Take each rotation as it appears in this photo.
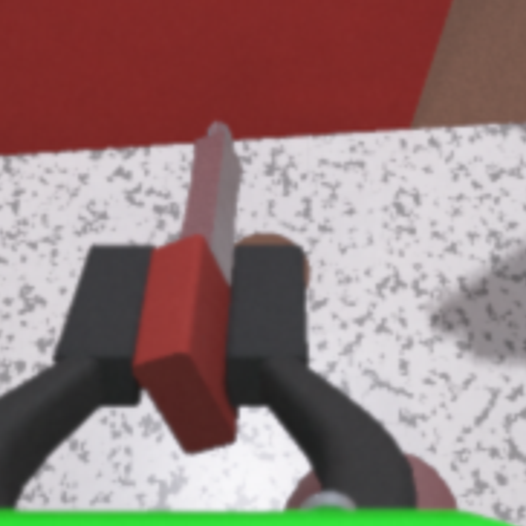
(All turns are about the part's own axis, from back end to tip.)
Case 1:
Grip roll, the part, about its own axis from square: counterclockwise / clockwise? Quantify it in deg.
counterclockwise, 20.7°
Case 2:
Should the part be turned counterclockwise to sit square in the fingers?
no
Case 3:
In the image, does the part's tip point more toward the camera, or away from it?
away
